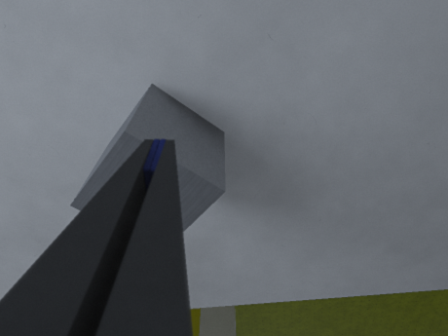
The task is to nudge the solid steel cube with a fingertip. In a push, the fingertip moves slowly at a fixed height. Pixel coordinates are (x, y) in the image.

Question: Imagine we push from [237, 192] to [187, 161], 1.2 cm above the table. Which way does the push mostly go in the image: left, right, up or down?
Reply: left

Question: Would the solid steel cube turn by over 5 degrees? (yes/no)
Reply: no
